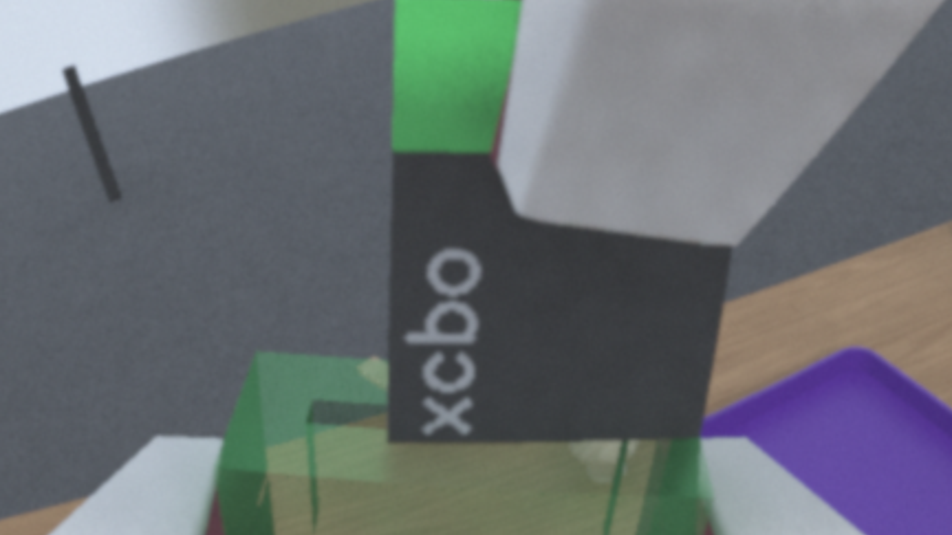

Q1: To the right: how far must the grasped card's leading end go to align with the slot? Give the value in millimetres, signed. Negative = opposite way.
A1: -6.0
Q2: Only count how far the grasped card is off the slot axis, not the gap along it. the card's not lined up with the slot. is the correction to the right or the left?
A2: to the left
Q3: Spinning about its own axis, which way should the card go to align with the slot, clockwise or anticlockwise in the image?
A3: It should go clockwise.
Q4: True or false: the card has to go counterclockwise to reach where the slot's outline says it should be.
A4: False.
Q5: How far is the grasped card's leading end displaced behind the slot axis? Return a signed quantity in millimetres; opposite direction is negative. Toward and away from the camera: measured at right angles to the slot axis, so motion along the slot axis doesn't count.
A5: -1.5
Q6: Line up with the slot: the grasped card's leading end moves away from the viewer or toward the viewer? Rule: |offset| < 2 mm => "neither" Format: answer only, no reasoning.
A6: neither
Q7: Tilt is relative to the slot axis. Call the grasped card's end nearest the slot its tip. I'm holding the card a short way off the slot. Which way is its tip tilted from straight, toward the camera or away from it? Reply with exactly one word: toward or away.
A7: toward
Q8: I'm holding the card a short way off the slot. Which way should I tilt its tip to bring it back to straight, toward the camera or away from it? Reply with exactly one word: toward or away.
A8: away
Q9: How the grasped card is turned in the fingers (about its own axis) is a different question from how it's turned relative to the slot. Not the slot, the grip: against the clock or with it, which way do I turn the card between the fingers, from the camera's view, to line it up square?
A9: against
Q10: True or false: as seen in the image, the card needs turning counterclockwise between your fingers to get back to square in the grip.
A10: True
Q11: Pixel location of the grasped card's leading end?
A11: (546, 436)
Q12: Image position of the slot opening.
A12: (468, 422)
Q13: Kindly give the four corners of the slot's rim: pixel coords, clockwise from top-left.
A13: (311, 399), (625, 417), (629, 442), (305, 423)
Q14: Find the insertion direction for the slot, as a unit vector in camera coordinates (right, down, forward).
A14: [-0.01, 0.87, 0.50]
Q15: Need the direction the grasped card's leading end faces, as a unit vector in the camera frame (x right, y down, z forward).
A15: [-0.02, 0.94, 0.35]
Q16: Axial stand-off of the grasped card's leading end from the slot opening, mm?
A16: 0.5 mm
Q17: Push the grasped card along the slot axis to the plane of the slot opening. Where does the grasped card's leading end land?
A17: (545, 441)
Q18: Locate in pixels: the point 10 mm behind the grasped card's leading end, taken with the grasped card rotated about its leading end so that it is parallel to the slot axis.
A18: (560, 327)
